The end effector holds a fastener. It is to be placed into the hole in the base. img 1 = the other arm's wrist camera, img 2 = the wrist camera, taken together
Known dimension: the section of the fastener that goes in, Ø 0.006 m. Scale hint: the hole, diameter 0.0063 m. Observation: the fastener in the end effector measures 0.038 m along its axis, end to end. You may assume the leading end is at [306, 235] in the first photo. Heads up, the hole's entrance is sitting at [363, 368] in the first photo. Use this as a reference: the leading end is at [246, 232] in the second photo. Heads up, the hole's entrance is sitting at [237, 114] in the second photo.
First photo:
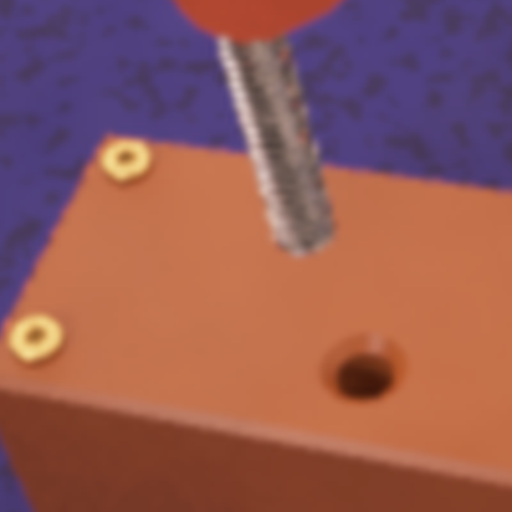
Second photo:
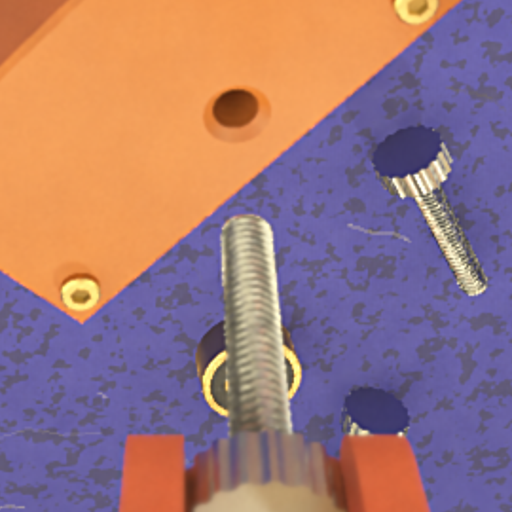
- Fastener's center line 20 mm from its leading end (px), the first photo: [261, 70]
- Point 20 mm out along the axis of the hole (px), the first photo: [341, 240]
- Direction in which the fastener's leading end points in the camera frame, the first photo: [0.19, 0.71, 0.68]
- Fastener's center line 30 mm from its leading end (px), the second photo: [261, 453]
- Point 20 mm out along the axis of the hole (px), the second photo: [264, 211]
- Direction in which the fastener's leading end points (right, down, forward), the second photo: [0.01, -0.47, 0.88]
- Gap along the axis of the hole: 2.04 cm
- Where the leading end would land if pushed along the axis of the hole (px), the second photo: [221, 131]
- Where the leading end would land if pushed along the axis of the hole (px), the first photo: [332, 365]

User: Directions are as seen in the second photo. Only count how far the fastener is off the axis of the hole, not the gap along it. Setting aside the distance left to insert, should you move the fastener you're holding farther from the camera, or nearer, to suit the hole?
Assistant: Nearer

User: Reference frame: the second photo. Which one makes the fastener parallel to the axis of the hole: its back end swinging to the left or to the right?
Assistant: Right

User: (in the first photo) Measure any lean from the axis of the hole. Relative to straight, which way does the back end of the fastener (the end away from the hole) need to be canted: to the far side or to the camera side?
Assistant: Camera side

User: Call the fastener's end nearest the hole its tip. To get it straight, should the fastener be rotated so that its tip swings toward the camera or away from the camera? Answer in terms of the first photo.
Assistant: Away from the camera
